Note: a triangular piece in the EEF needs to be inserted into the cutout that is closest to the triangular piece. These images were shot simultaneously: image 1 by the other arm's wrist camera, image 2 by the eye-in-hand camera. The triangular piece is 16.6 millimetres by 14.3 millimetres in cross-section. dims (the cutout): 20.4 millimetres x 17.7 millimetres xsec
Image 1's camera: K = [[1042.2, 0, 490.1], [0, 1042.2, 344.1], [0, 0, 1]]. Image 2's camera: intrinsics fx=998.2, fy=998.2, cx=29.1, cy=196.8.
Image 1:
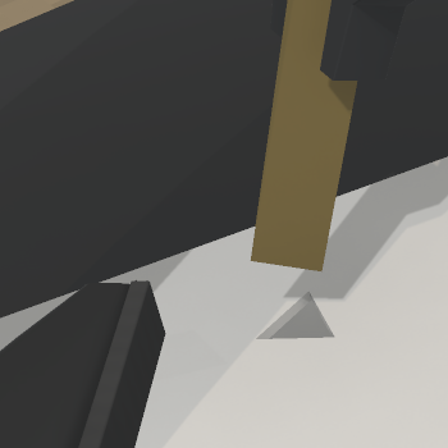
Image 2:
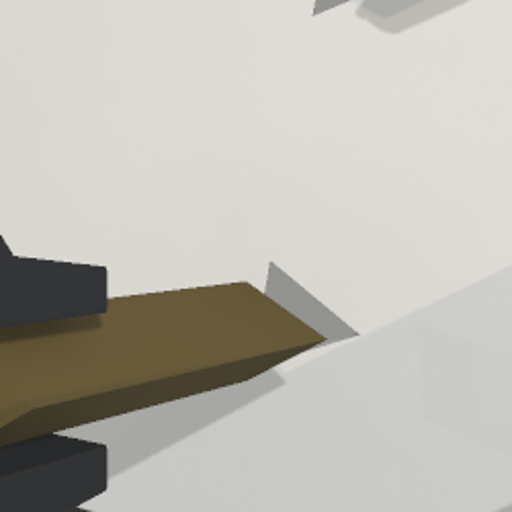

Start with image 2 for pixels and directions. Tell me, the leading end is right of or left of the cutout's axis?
left

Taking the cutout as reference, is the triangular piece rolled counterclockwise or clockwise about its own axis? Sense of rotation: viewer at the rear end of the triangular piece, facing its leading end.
counterclockwise

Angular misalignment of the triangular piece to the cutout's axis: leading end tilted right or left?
right

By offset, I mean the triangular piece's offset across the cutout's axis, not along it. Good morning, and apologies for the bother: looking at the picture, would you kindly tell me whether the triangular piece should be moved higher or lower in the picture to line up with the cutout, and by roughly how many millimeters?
Lower, by 2 mm

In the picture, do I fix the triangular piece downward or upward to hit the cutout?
Fix it downward in the picture.

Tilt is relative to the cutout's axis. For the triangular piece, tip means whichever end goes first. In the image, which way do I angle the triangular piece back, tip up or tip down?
Tip up

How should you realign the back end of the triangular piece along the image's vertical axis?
Tilt it down
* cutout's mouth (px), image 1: (299,322)
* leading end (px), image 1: (287,256)
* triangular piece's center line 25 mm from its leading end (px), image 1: (302,161)
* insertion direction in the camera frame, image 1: [0.10, 0.71, 0.69]
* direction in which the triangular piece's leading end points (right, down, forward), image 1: [-0.24, 0.81, 0.53]
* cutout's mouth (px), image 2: (293,321)
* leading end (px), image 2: (272,333)
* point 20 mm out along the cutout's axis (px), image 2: (282,342)
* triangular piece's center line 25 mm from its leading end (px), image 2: (187,351)
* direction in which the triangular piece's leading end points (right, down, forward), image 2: [0.67, 0.00, 0.74]
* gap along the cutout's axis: 22 mm
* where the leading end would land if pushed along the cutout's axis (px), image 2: (284,311)
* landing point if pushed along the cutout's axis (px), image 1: (307,322)
